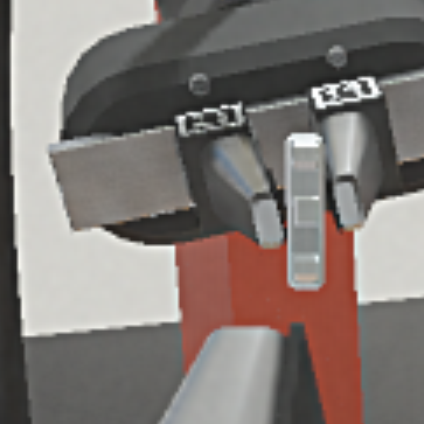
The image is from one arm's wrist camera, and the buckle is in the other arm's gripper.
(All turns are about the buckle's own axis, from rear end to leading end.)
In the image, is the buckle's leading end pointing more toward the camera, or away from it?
toward
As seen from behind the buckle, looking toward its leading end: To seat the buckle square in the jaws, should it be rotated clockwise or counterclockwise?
clockwise
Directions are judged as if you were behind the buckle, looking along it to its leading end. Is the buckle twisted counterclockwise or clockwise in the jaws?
counterclockwise
